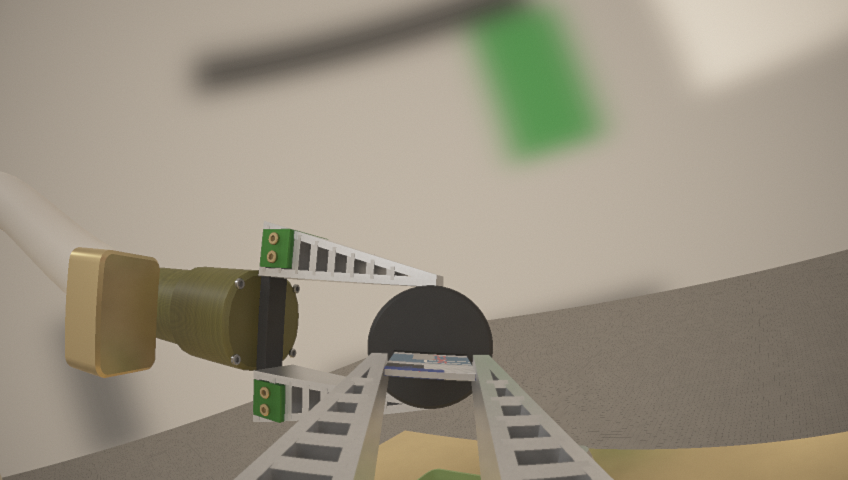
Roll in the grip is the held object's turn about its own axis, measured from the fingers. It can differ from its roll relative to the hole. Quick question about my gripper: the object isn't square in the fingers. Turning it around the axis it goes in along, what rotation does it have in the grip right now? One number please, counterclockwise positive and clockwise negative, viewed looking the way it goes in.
-2.3°
